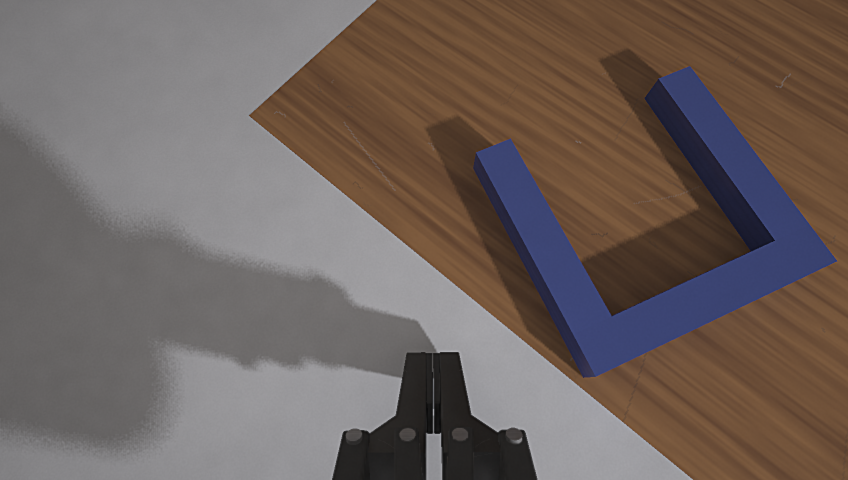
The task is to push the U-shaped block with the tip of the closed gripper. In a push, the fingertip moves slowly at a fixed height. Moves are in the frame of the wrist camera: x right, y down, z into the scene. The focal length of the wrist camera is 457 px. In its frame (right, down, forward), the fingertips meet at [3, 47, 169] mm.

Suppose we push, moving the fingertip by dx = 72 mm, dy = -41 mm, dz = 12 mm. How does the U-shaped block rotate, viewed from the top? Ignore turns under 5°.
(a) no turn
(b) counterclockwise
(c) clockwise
a

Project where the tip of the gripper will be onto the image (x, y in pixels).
[614, 256]

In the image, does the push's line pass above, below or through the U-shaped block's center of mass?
Through it

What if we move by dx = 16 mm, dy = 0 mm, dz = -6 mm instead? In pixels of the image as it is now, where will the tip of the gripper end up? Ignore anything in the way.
[478, 372]
